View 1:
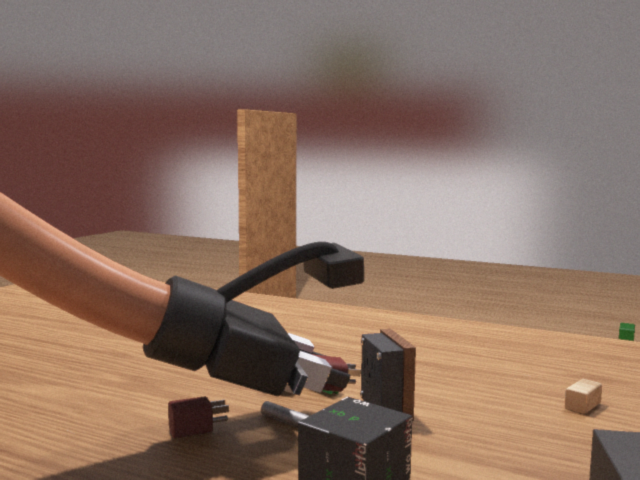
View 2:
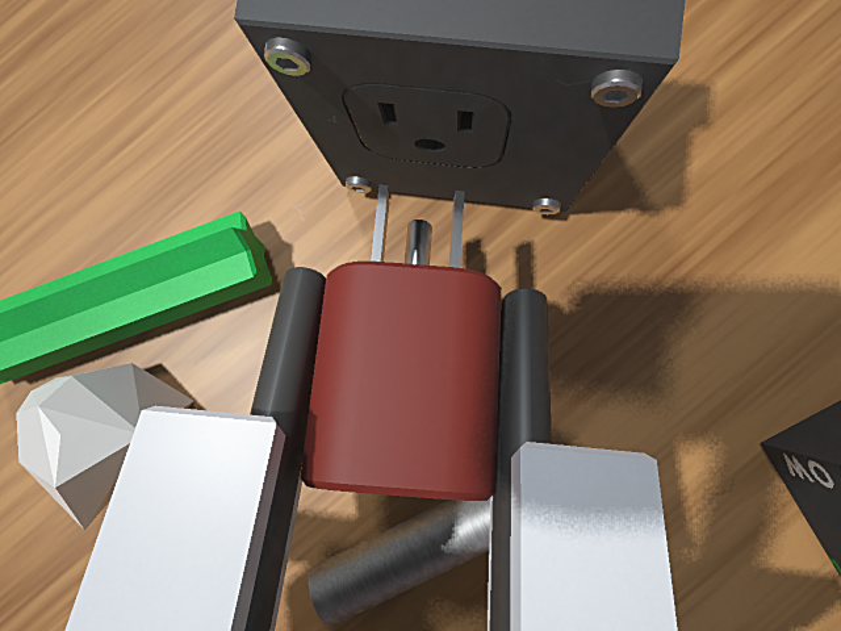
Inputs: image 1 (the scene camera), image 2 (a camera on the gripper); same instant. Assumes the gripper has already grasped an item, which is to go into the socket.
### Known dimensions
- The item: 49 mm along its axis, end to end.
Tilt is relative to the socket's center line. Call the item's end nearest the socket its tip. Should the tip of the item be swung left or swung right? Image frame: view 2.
It should be swung right.
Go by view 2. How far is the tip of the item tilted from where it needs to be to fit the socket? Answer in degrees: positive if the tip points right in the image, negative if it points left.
-3°
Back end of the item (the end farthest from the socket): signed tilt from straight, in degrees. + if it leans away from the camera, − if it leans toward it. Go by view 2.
-12°
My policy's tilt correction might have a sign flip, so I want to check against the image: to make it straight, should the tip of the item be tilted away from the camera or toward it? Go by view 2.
The tip should be tilted toward the camera.
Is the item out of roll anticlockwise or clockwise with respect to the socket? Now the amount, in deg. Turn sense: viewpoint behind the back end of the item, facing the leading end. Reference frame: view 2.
clockwise, 4°
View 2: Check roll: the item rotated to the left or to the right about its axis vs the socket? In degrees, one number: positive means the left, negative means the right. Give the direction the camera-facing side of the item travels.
-4
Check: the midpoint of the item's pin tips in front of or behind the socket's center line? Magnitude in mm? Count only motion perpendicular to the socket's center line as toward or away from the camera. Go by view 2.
behind, 5.2 mm
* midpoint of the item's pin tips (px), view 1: [356, 375]
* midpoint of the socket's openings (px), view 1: [369, 369]
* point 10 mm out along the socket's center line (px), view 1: [359, 370]
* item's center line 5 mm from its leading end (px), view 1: [351, 375]
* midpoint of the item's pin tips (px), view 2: [420, 209]
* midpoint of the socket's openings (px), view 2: [428, 132]
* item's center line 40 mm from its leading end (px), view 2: [402, 435]
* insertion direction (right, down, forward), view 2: [0.14, -0.99, 0.08]
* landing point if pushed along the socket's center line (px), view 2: [430, 144]
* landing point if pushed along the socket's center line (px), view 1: [369, 374]
